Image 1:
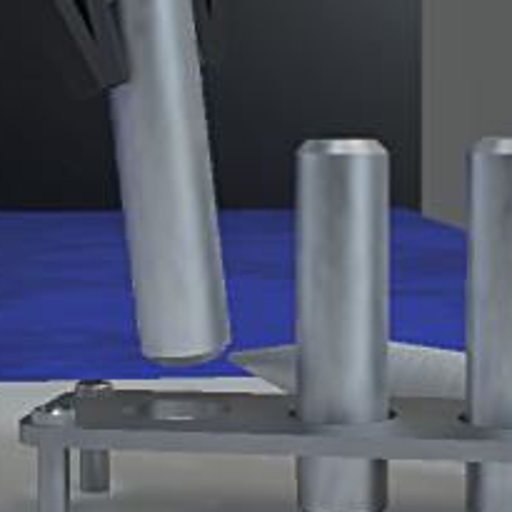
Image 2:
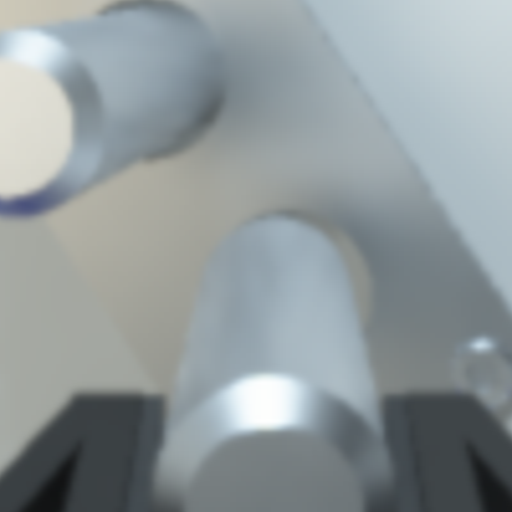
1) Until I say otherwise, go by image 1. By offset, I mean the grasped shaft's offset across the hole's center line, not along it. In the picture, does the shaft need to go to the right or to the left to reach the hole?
It needs to go to the left.

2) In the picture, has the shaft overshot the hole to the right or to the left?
It has overshot to the right.

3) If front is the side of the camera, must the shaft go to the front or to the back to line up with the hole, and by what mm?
To the back, 1.8 mm.

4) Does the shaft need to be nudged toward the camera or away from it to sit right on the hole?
Away from it

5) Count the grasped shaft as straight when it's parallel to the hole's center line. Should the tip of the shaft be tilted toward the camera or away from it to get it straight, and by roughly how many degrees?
Toward the camera, 7°

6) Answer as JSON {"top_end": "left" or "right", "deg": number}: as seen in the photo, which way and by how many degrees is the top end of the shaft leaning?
{"top_end": "left", "deg": 6}
